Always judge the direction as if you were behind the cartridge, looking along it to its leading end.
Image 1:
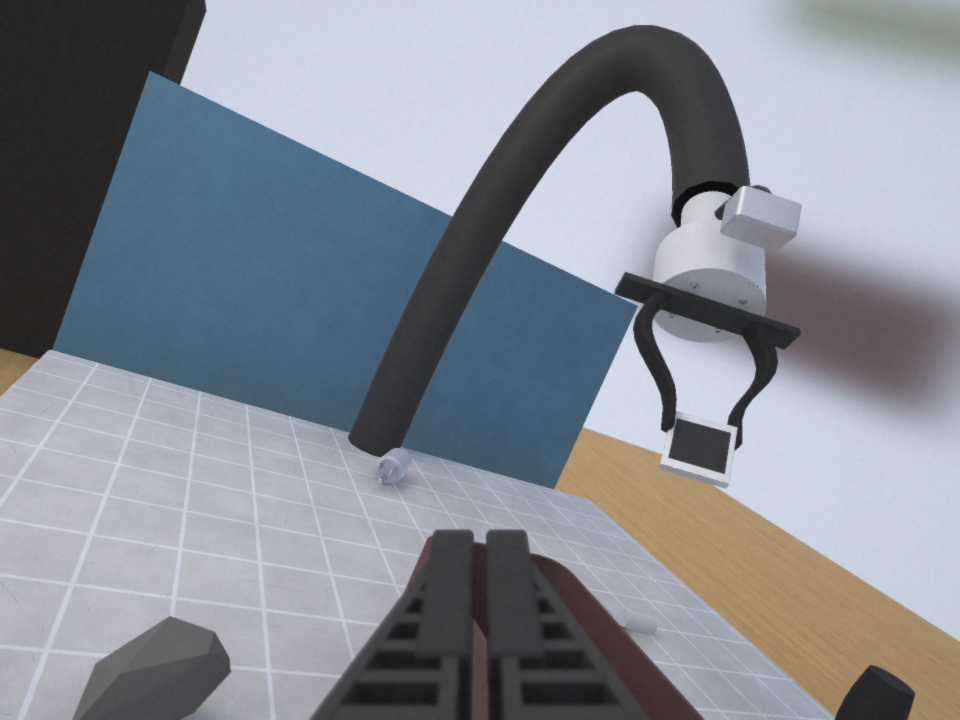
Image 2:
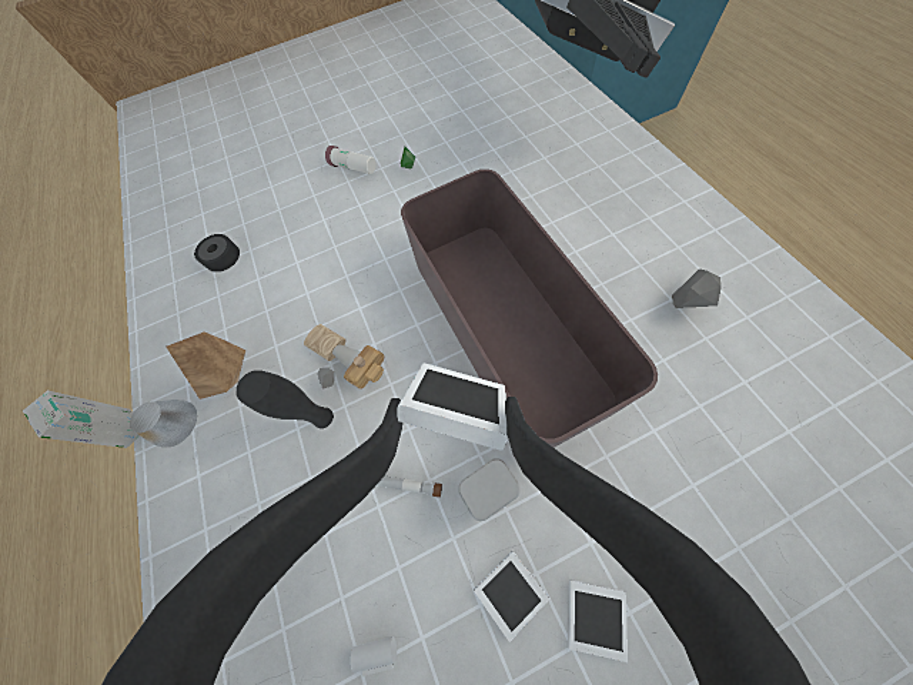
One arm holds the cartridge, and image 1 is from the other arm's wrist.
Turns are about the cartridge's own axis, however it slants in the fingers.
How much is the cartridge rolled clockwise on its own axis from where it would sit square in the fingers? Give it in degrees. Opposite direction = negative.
14.5
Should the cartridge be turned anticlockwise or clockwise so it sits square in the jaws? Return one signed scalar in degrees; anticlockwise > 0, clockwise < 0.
14.5
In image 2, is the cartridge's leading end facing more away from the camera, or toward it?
Away
